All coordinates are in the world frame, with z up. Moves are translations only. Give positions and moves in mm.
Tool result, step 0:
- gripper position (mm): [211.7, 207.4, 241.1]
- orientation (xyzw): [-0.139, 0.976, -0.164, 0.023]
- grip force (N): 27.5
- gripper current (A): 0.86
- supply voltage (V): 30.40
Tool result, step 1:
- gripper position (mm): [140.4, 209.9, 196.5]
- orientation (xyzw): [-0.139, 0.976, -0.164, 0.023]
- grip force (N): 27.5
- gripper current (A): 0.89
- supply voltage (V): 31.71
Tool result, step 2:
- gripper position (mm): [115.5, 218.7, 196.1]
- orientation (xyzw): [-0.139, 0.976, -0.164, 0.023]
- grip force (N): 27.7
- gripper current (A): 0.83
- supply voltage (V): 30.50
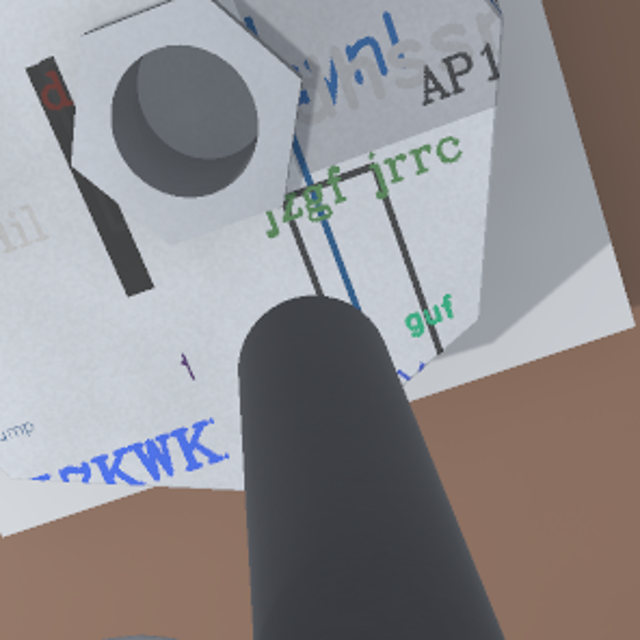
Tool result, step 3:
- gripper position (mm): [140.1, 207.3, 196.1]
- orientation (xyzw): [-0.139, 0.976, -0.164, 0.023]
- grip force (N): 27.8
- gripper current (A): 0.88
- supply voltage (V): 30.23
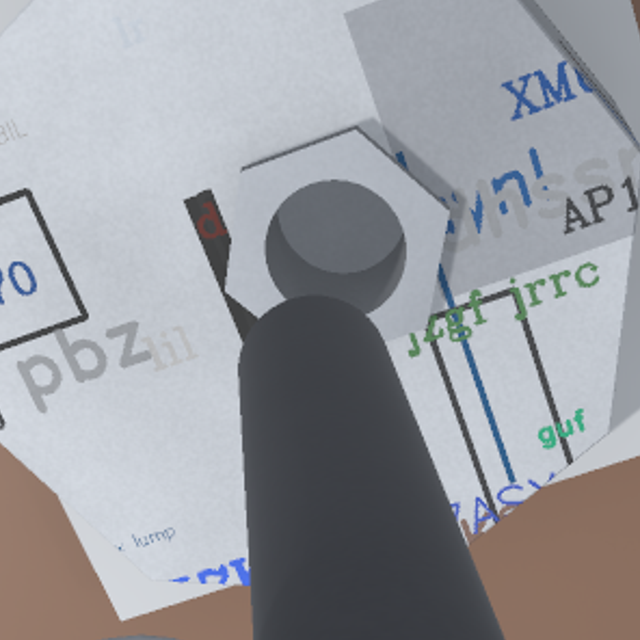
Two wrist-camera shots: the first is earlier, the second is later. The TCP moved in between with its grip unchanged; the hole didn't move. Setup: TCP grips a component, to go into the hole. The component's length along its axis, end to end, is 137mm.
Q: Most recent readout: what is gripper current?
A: 0.88 A
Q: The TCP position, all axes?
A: [140.1, 207.3, 196.1]
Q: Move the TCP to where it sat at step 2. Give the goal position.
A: [115.5, 218.7, 196.1]
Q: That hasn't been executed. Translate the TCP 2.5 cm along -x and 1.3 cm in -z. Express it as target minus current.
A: [-25.0, 0.0, -13.0]
